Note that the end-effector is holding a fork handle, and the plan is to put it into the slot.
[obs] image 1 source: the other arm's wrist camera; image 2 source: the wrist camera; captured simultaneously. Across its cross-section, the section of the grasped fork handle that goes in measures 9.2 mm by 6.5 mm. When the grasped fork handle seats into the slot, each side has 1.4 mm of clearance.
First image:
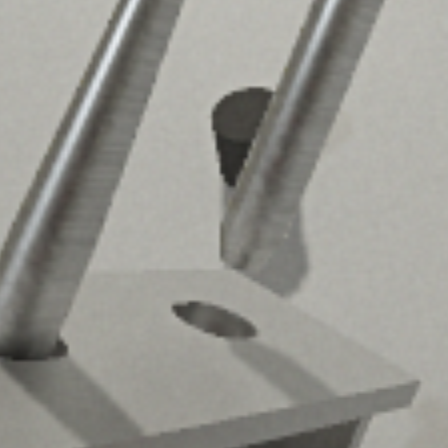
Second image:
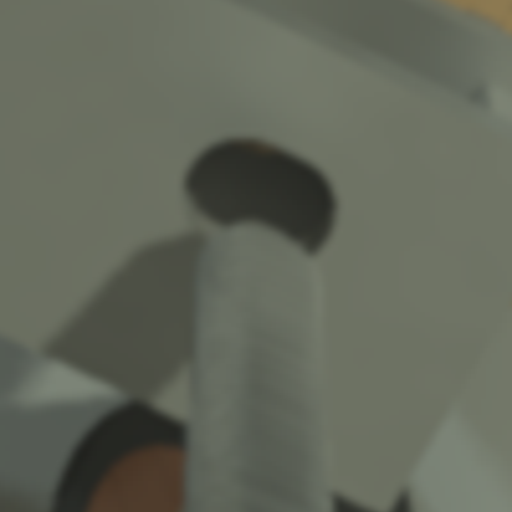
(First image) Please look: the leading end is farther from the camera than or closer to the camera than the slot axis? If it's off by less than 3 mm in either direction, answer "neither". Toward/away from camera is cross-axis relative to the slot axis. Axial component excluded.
neither
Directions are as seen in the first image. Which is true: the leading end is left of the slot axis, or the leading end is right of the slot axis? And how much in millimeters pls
0.0 mm
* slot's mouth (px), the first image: [215, 320]
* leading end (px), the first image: [239, 264]
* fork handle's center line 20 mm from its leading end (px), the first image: [303, 110]
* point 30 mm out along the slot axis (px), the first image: [311, 90]
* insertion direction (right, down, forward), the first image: [-0.38, 0.92, 0.01]
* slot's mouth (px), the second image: [259, 203]
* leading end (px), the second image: [259, 250]
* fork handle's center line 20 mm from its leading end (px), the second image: [258, 400]
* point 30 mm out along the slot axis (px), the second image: [258, 423]
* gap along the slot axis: 7.3 mm
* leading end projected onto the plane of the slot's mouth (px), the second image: [259, 203]
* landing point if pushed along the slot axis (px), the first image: [215, 320]
